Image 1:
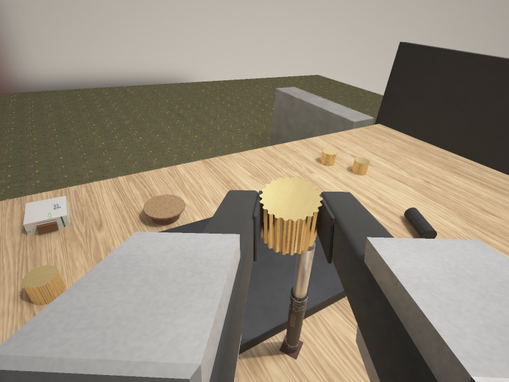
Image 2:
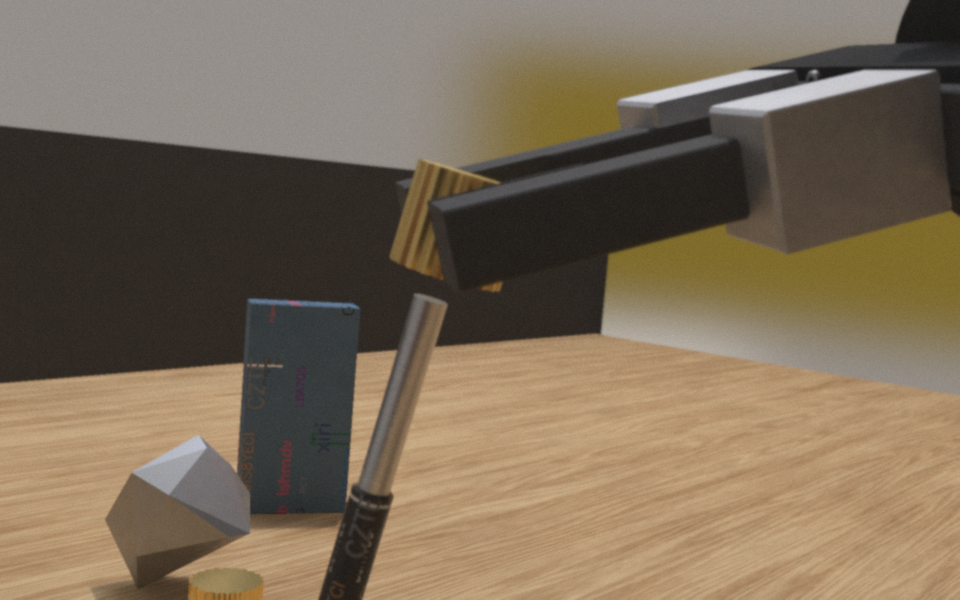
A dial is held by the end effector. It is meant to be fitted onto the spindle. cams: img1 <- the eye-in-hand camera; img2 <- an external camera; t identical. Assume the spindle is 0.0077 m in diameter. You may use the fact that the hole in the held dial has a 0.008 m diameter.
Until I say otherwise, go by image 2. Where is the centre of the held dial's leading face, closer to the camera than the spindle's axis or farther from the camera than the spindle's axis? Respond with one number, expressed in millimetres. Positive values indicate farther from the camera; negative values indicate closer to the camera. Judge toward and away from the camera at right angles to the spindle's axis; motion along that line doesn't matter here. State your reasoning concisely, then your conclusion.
Image 2: leading end at [444, 273], spindle at [430, 299]
Image 1: leading end at [288, 231], spindle at [306, 243]
Let g be the gap along the axis, d the offset away from image 2's camera, and s the offset to the right in image 2
s ≈ 1.3 mm
In image 2 it looks 6.1 mm out along the axis: 0.99 g + 0.14 d = 6.1
In image 1 it looks -8.8 mm across the axis (right is positive): 1.0 d - 0.06 s = -8.8
Solving: g = 7.4 mm, d = -8.7 mm
=> -8.7
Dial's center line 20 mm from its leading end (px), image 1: [290, 199]
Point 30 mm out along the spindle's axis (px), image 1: [314, 197]
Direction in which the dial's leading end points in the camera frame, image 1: [0.02, 0.72, 0.70]
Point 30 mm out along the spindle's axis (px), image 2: [470, 168]
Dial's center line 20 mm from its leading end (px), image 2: [472, 182]
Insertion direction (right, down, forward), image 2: [-0.29, 0.95, 0.13]
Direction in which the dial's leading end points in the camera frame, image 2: [-0.29, 0.95, 0.13]
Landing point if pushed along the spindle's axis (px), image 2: [434, 306]
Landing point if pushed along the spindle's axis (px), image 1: [287, 241]
